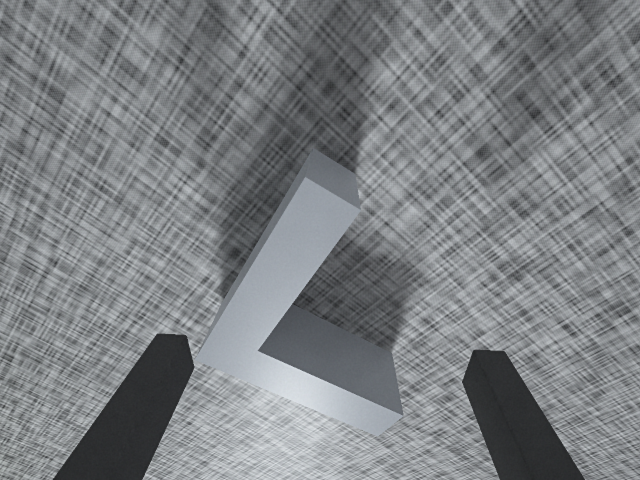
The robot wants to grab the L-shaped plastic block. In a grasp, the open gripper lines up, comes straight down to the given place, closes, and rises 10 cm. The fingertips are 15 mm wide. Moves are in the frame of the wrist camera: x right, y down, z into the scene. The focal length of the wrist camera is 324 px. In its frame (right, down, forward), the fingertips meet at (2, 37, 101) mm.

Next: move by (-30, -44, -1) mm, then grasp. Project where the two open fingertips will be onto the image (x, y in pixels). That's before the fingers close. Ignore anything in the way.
(93, 213) and (370, 224)

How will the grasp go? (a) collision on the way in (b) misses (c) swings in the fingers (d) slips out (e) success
e

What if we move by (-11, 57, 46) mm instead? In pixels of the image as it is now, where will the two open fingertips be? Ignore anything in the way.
(206, 442) and (395, 453)

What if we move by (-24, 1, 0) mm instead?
(115, 354) and (389, 368)

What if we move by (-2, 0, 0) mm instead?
(185, 352) and (461, 366)
